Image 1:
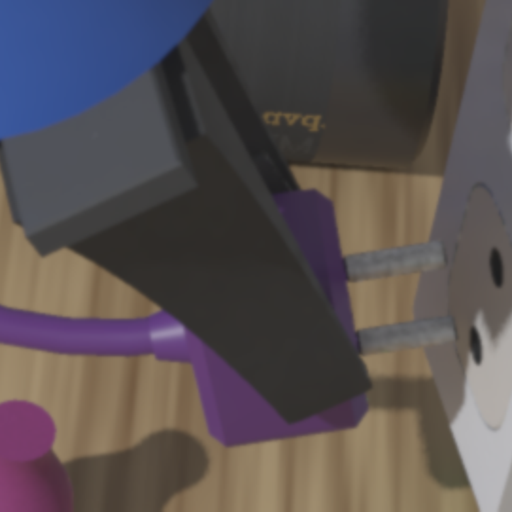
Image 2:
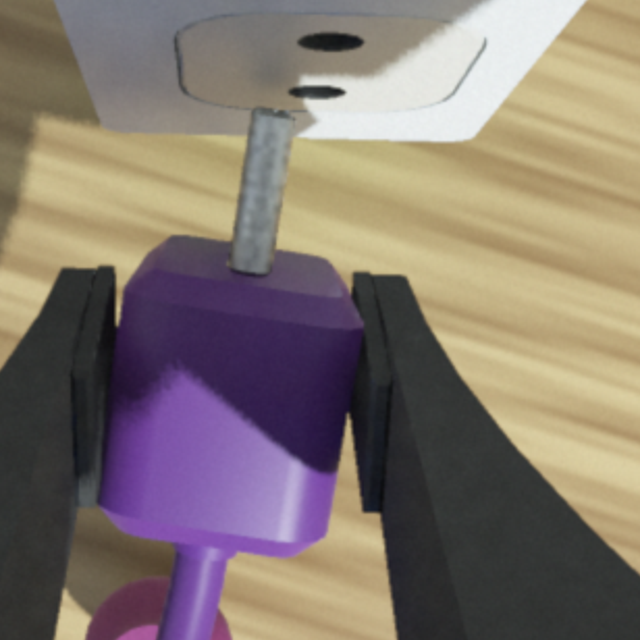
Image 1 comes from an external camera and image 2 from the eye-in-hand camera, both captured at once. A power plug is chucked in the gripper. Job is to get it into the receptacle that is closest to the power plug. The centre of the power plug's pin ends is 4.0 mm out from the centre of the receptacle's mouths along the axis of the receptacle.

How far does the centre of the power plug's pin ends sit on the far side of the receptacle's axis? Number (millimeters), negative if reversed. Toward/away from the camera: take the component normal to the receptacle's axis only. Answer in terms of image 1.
4
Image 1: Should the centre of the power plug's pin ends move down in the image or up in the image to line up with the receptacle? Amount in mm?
3 mm down
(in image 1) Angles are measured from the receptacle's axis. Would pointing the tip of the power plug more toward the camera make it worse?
Yes
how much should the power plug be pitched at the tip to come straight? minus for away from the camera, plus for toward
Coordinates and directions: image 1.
-16°
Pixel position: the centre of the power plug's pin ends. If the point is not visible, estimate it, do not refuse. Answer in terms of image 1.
(451, 291)
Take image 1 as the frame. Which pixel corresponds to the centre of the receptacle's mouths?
(486, 307)
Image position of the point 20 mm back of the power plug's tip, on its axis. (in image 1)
(325, 310)
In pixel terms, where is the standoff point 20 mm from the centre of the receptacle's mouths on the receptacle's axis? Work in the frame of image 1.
(363, 320)
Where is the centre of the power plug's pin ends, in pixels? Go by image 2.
(273, 110)
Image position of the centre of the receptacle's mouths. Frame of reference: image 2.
(323, 69)
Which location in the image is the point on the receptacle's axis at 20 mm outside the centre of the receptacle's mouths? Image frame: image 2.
(320, 264)
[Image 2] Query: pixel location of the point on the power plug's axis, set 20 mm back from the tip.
(243, 301)
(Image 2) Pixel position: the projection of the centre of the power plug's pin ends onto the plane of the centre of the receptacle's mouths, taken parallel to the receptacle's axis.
(274, 71)
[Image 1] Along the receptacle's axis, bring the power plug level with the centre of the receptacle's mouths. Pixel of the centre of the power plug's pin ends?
(475, 288)
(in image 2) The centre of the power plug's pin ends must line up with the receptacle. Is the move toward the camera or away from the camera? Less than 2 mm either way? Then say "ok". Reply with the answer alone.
ok
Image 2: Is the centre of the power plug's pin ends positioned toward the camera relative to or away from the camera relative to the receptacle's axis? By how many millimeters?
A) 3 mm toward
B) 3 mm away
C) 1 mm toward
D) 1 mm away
D
